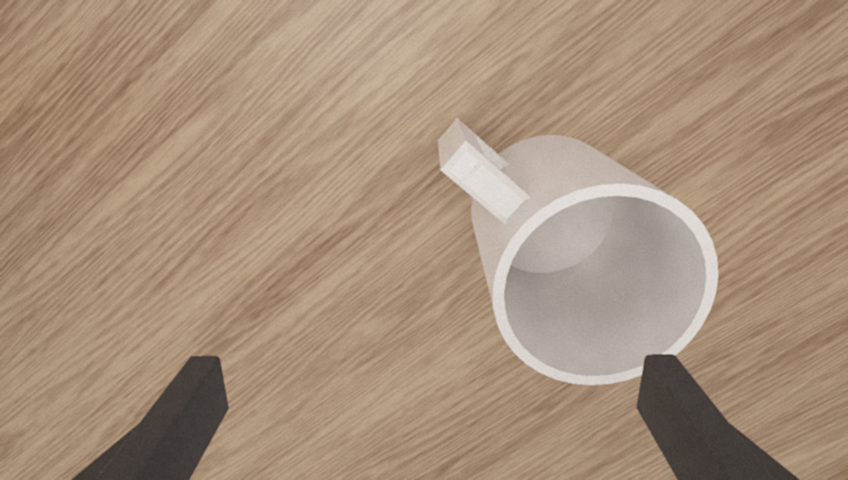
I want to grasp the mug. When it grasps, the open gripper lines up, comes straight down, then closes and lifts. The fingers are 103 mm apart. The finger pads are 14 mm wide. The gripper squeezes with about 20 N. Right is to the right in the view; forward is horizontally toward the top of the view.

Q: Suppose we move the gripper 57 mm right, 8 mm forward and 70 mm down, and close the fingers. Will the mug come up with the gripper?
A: Yes

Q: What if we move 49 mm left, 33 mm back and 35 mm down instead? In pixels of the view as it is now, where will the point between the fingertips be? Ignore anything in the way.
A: (286, 400)

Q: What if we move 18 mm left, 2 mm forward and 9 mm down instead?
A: (361, 353)

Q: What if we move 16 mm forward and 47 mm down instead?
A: (431, 250)

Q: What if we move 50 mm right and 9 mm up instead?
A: (648, 406)

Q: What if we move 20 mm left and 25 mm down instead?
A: (362, 330)

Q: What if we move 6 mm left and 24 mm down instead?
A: (411, 332)
